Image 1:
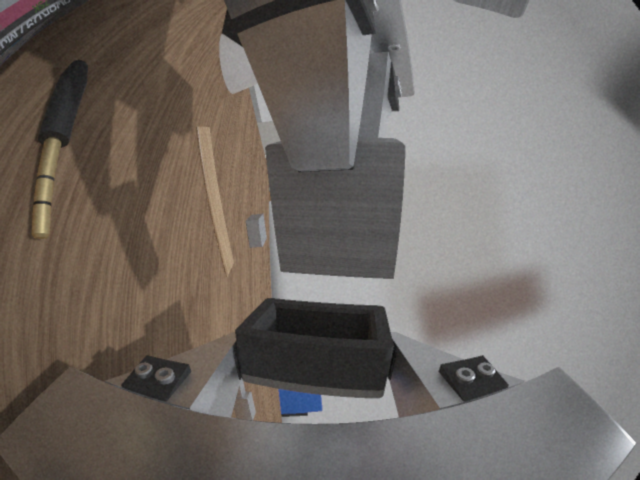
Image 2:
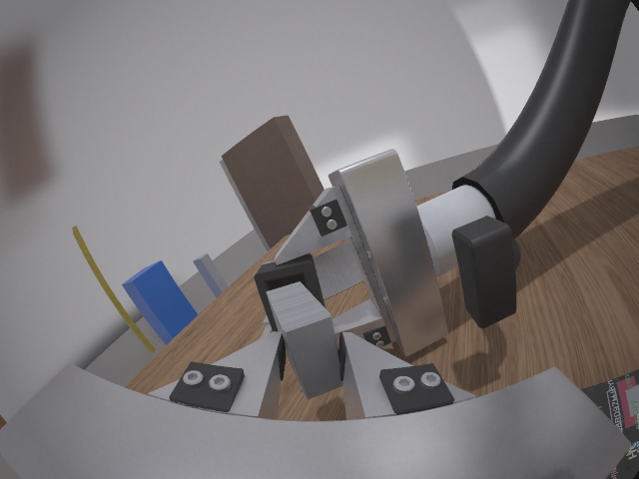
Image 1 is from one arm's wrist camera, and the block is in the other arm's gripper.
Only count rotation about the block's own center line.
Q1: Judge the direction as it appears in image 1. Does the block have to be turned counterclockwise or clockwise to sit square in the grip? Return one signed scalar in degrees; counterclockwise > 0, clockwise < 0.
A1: -13
